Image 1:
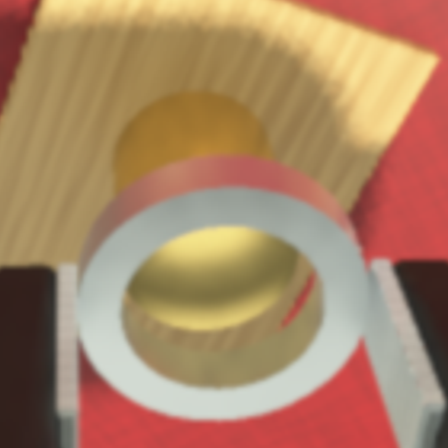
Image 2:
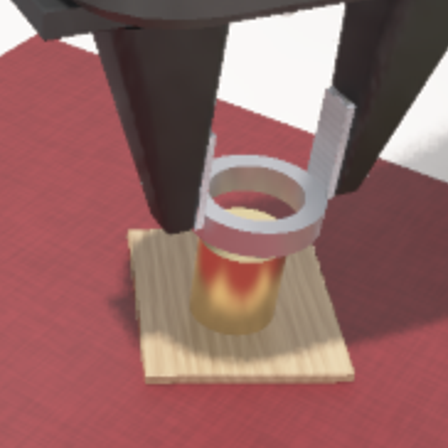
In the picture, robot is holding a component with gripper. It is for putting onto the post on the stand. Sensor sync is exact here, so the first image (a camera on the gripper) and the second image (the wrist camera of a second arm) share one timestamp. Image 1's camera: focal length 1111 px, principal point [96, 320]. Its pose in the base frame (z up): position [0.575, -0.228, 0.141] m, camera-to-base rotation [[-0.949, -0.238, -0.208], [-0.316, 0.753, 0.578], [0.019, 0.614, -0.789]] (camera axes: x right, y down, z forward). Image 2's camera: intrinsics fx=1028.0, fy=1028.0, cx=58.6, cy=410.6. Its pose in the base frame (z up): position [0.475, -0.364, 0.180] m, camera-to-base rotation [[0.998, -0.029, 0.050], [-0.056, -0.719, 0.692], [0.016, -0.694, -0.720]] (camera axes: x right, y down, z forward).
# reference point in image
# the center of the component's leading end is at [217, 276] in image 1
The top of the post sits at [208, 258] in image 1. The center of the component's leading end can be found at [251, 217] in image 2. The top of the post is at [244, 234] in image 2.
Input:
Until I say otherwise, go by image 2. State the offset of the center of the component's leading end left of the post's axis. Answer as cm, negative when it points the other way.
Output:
-0.1
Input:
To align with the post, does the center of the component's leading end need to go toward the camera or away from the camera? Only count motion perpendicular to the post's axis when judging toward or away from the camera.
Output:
Away
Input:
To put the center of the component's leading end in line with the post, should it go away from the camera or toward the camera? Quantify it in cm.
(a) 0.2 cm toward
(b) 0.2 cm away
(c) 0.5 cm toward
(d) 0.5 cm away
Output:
b
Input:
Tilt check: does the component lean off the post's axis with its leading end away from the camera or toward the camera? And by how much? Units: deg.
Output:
Toward, 1 degree
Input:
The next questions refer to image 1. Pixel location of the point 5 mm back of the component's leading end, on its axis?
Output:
[220, 301]
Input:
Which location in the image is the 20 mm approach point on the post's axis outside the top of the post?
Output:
[226, 362]
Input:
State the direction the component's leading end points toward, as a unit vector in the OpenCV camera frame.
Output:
[0.00, -0.62, 0.79]
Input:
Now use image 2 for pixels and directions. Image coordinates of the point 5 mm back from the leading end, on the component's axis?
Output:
[255, 200]
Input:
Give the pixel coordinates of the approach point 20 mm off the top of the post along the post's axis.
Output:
[257, 165]
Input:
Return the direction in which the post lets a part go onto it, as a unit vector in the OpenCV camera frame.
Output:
[-0.02, 0.69, 0.72]
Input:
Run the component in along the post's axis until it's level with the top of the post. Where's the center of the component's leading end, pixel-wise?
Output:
[247, 239]
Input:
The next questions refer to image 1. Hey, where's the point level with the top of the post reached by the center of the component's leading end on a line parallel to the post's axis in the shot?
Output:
[211, 245]
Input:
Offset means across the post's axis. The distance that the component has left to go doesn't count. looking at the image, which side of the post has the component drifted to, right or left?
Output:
right
